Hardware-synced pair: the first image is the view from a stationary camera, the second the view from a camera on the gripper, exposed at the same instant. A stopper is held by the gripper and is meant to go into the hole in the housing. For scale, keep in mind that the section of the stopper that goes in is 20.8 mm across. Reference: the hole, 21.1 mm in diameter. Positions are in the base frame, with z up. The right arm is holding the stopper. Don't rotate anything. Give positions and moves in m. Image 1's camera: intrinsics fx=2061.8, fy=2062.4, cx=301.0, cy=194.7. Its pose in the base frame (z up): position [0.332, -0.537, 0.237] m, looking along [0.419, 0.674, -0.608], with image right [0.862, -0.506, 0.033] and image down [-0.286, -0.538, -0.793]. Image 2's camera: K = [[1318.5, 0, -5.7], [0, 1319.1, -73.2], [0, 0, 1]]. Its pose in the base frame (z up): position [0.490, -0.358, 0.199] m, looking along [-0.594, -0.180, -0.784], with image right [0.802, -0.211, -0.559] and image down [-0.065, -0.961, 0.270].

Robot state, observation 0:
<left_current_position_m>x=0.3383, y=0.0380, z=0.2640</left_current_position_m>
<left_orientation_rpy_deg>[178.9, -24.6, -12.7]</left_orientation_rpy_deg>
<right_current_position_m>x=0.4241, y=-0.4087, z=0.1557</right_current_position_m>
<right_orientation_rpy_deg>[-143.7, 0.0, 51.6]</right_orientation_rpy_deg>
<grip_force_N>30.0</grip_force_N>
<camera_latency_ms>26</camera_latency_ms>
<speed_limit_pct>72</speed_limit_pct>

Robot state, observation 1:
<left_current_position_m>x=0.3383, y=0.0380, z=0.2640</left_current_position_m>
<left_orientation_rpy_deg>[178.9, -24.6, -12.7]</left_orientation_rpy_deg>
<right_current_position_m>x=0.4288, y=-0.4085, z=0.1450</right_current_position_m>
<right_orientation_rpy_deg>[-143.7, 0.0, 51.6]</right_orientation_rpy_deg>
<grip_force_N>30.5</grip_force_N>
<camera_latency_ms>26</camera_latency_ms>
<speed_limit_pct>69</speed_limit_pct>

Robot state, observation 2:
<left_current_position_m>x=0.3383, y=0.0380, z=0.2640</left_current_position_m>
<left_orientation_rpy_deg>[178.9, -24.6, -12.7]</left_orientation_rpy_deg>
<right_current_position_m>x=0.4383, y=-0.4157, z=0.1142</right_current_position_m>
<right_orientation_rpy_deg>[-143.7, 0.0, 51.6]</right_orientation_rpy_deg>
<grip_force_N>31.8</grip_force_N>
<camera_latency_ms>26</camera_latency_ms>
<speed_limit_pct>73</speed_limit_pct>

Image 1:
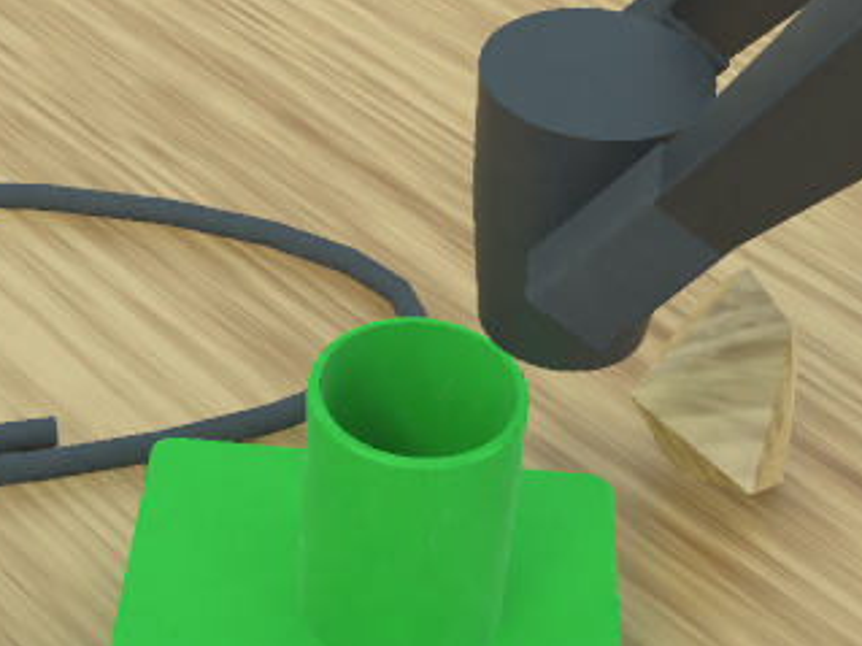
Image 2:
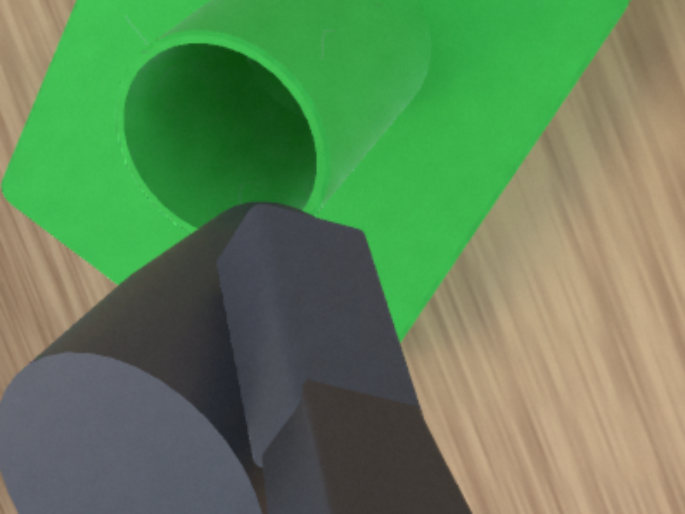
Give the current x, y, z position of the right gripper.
x=0.4383, y=-0.4157, z=0.1142

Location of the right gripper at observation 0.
x=0.4241, y=-0.4087, z=0.1557

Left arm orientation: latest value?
[178.9, -24.6, -12.7]

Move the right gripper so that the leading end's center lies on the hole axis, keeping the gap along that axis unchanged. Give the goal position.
x=0.4275, y=-0.4071, z=0.1142
